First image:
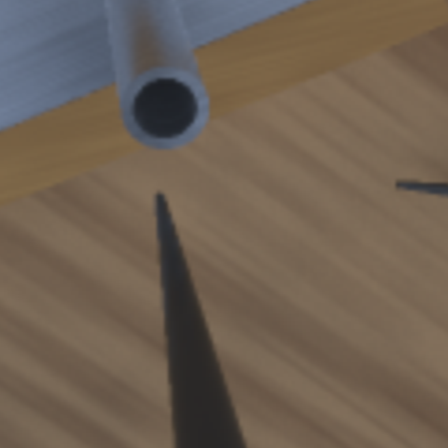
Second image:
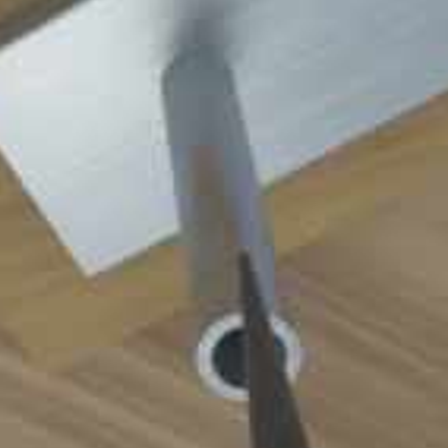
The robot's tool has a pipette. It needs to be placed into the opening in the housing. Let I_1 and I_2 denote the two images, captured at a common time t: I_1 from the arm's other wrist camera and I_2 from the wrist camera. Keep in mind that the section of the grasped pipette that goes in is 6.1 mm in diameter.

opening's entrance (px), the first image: [165, 108]
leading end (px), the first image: [160, 197]
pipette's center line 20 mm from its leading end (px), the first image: [180, 298]
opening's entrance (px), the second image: [249, 357]
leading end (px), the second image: [243, 258]
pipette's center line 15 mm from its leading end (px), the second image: [261, 351]
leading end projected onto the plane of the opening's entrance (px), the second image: [243, 257]
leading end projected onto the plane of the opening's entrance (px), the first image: [159, 196]
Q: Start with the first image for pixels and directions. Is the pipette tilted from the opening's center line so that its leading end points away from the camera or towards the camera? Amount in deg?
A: 2 degrees towards
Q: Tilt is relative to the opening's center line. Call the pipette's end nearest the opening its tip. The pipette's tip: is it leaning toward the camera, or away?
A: toward
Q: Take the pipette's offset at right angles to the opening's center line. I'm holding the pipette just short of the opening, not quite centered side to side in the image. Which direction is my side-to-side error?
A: Leftward.
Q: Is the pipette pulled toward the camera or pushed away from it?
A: pushed
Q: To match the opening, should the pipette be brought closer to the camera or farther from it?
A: Closer
